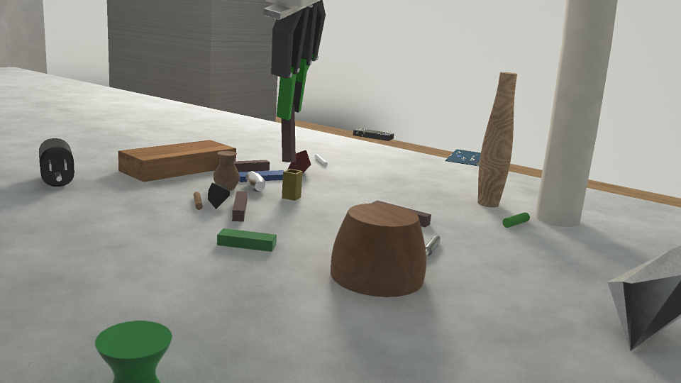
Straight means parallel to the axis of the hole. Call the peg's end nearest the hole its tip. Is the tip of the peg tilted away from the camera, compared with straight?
No
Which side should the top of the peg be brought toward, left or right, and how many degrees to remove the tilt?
Right, 4.6°
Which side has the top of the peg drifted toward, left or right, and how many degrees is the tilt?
Left, 4.6°
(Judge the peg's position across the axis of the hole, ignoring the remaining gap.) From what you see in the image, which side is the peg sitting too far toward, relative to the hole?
The left
